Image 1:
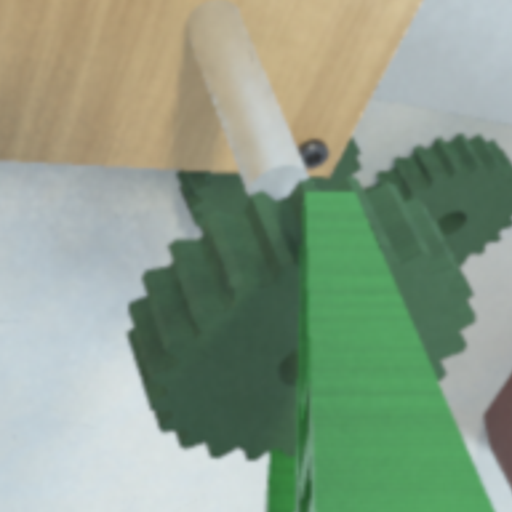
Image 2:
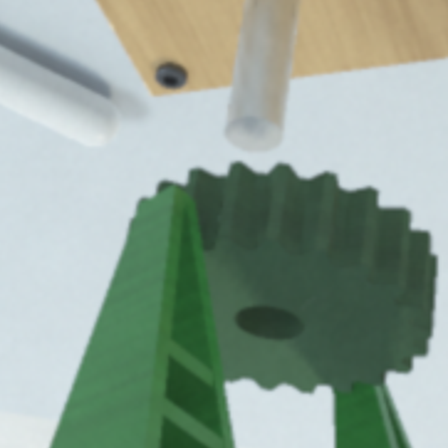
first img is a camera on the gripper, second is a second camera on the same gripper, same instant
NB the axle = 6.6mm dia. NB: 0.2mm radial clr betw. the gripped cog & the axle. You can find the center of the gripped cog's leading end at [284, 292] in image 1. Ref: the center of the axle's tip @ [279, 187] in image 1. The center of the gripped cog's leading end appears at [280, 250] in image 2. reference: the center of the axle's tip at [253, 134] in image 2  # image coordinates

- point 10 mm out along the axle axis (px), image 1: [307, 257]
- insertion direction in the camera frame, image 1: [-0.20, -0.73, 0.65]
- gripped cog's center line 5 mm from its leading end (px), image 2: [273, 291]
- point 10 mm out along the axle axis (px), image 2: [242, 208]
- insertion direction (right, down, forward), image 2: [0.19, -0.82, 0.54]
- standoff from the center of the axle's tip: 15.3 mm
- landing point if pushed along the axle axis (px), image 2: [294, 134]
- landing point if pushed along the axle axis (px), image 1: [242, 181]

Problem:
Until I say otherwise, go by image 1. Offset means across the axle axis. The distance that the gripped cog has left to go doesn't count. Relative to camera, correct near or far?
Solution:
Far

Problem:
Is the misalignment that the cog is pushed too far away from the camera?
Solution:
No

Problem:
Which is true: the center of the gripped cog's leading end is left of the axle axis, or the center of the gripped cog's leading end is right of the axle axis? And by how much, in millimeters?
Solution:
3.4 mm left

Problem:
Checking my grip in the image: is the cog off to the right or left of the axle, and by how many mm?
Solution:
Left, 3.4 mm

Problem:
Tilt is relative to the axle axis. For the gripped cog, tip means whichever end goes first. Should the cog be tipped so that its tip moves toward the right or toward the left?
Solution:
Its tip should move toward the right.

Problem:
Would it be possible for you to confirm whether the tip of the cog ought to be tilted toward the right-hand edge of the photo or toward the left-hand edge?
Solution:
It ought to be tilted toward the right-hand edge.

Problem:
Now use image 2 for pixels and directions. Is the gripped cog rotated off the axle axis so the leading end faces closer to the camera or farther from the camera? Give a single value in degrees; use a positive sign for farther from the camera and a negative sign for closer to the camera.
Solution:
-1.2
